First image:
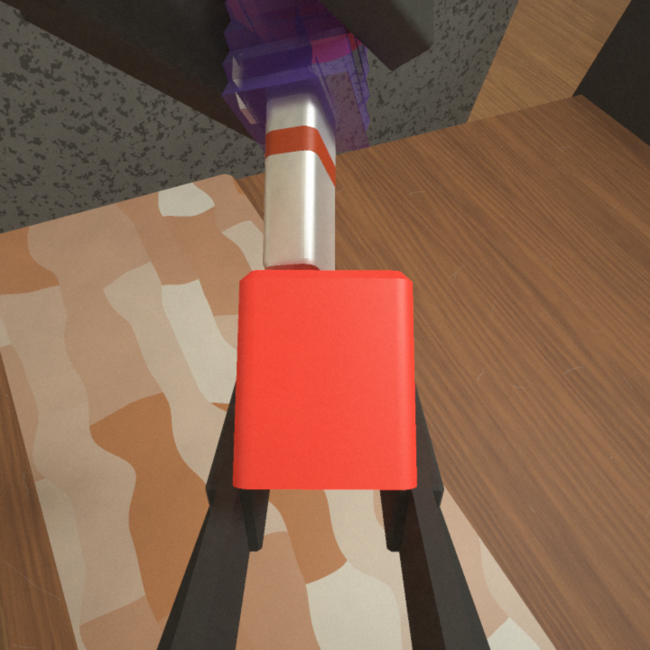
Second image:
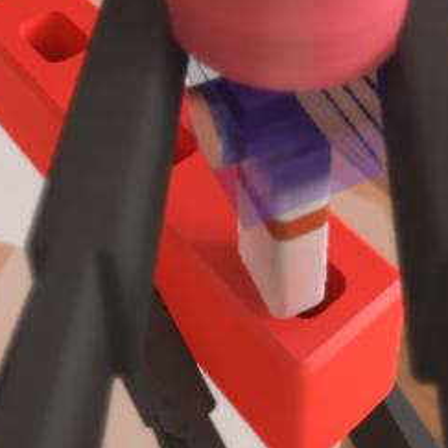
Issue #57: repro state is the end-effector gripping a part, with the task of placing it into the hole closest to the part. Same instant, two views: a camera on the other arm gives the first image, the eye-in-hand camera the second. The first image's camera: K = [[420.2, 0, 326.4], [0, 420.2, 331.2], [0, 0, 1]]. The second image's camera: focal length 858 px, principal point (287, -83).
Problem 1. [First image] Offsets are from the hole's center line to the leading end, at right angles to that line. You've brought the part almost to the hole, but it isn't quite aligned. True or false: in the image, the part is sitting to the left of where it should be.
True
